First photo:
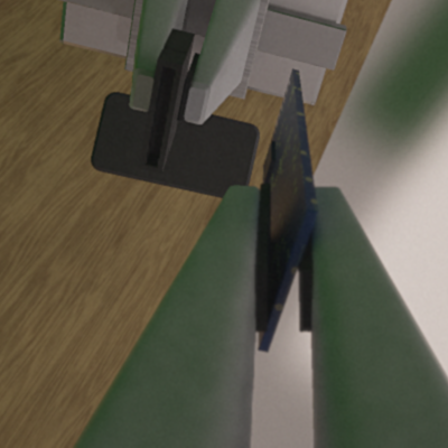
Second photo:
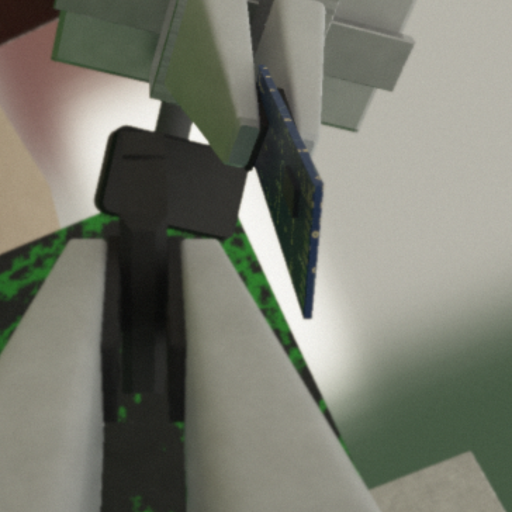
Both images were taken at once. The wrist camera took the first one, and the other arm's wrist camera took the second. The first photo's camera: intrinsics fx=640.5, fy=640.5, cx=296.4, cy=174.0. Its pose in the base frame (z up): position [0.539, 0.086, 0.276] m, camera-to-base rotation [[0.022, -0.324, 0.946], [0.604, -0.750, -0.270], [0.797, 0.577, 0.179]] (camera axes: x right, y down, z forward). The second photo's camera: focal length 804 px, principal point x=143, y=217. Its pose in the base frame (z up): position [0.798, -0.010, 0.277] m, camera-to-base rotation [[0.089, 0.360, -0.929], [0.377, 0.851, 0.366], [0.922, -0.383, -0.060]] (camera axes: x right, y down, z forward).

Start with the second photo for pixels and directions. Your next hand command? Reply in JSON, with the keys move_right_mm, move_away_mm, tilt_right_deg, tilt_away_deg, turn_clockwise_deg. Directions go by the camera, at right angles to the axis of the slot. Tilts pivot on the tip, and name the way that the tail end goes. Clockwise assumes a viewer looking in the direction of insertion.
{"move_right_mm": -25.1, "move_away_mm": -13.3, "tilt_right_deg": 1, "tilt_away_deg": -4, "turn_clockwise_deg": -1}
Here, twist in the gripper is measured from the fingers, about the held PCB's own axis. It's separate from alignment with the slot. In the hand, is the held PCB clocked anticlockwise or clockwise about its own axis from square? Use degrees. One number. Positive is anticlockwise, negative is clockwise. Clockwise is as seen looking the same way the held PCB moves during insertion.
-16
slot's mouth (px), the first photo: x=159, y=119
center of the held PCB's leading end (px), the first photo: x=280, y=119
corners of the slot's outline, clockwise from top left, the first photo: x=162, y=66, x=175, y=69, x=157, y=167, x=145, y=164
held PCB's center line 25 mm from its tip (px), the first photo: x=282, y=164
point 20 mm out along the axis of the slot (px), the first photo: x=143, y=160
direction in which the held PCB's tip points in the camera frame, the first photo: [-0.04, -0.43, 0.90]
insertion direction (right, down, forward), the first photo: [-0.02, -0.50, 0.86]
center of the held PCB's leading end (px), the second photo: x=313, y=255
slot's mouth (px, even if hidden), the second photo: x=143, y=218
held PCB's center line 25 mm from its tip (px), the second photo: x=287, y=189
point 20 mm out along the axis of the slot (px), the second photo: x=143, y=158
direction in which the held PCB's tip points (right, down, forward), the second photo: [0.00, 0.45, -0.89]
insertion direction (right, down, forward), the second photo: [0.00, 0.52, -0.85]
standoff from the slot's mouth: 2.0 mm
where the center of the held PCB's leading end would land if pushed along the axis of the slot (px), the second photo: x=315, y=262
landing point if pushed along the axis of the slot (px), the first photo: x=280, y=115
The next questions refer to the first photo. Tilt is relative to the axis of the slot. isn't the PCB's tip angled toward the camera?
no
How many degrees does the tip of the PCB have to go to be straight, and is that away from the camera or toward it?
5°, toward the camera
